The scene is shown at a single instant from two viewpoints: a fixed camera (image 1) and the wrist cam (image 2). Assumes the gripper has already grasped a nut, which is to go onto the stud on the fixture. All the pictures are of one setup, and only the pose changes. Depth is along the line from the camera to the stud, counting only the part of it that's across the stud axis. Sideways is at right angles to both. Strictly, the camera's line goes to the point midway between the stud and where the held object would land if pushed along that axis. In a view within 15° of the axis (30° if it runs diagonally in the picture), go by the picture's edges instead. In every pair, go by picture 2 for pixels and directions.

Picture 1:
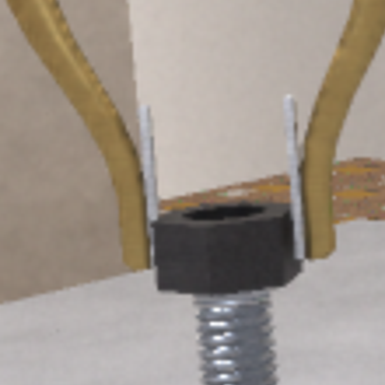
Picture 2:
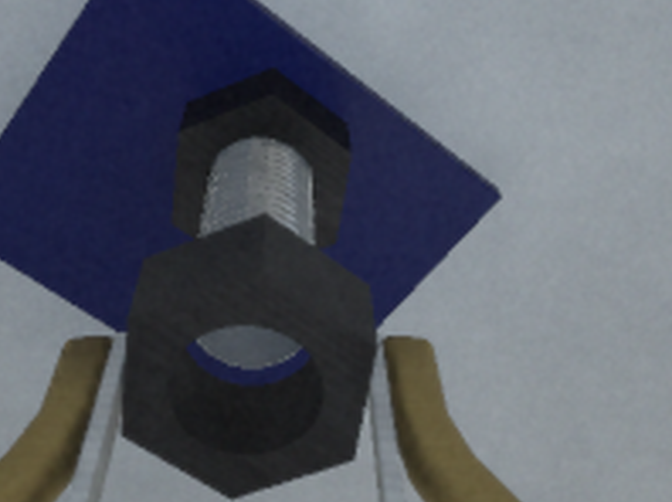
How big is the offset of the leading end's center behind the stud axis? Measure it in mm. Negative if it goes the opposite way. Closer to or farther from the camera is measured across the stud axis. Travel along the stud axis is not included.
0

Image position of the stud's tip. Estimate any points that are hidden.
[251, 315]

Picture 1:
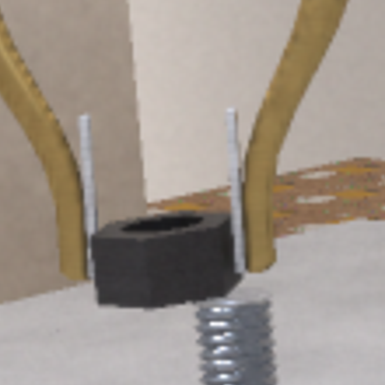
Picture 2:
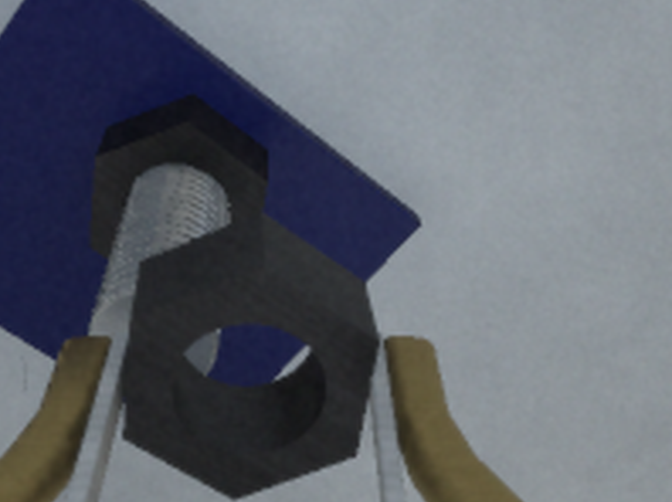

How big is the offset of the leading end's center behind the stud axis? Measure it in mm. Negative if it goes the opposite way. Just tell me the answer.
-6

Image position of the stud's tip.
[152, 345]

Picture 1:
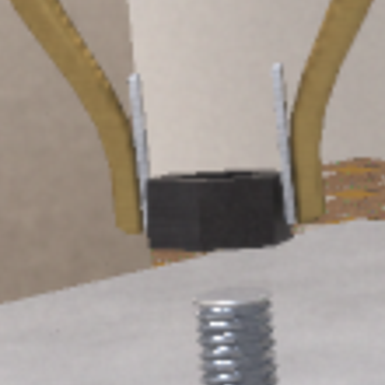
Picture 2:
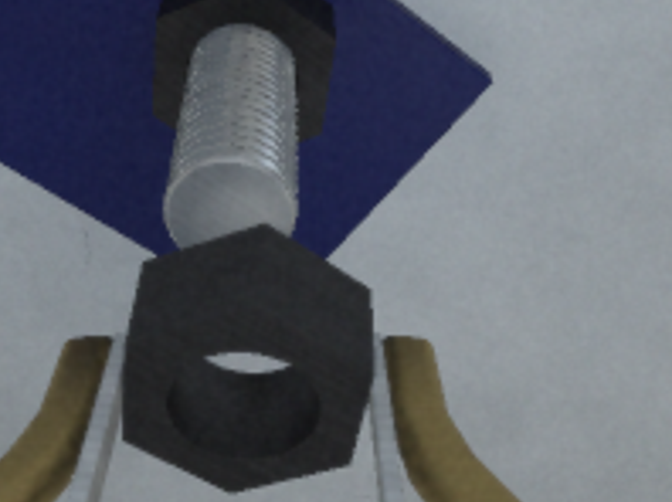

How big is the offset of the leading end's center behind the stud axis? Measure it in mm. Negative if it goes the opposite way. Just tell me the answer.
11

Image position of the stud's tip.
[229, 217]

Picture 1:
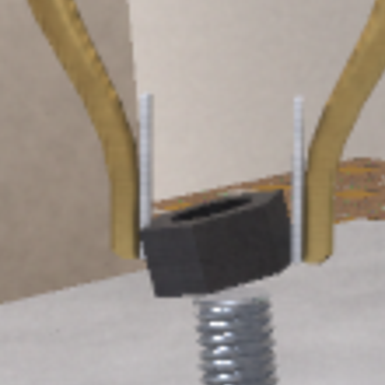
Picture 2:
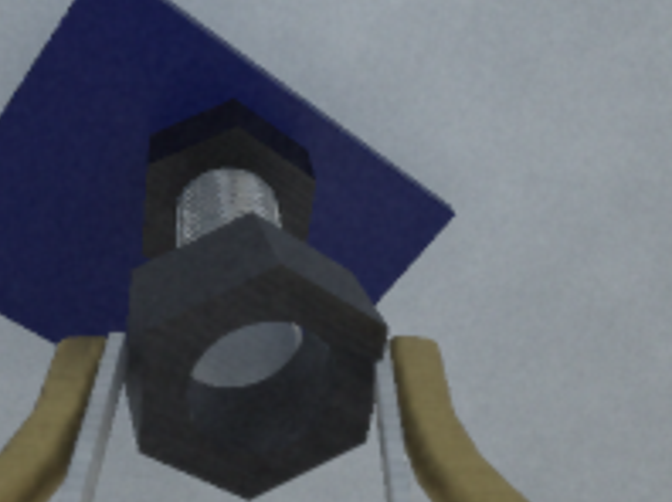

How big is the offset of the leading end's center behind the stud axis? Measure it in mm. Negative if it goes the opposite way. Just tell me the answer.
-6

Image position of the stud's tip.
[239, 345]

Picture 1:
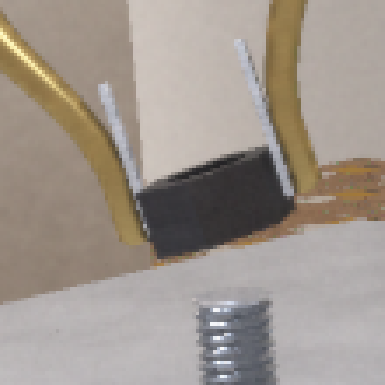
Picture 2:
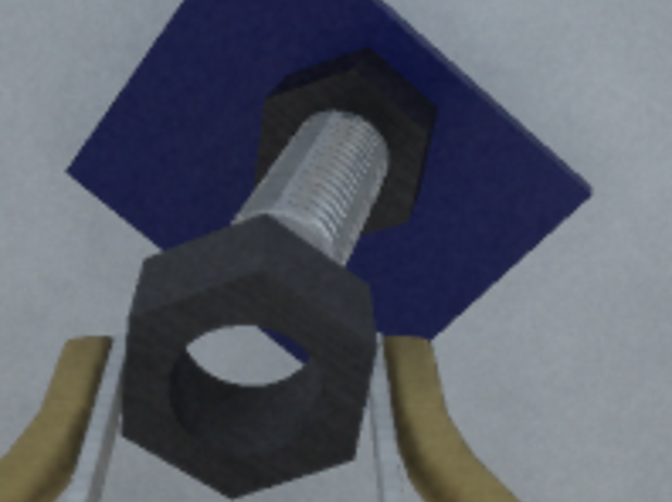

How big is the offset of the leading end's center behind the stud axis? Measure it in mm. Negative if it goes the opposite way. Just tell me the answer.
2

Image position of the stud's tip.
[275, 267]
